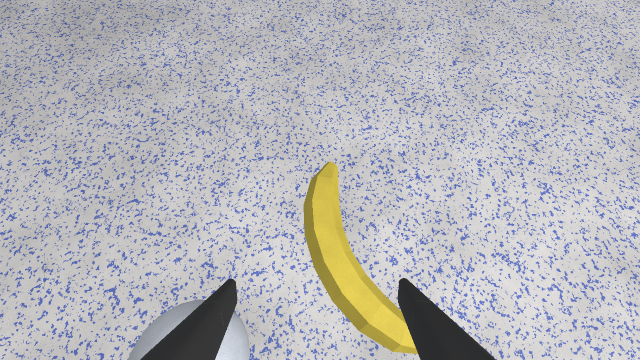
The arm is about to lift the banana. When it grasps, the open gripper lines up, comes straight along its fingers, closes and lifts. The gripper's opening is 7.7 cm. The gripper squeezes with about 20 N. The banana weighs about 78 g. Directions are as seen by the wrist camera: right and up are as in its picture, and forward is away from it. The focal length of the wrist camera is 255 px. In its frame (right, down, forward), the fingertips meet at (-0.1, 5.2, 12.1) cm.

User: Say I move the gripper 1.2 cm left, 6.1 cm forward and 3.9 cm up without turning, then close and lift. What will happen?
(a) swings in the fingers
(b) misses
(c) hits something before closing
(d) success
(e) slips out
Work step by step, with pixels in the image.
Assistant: Open fingertips: (247, 199) and (355, 199)
Their height above the table: 4.2 cm
Way in: clear.
Between the pads: nothing. They close 1.5 cm short of it.
Answer: b

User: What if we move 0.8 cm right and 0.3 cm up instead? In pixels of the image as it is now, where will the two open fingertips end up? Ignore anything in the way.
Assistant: (252, 283) and (414, 282)

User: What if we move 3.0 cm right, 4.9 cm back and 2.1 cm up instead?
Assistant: (287, 291) and (556, 289)

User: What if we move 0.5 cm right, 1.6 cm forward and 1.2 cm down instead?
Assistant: (256, 299) and (399, 298)

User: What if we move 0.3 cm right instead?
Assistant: (242, 290) and (403, 289)
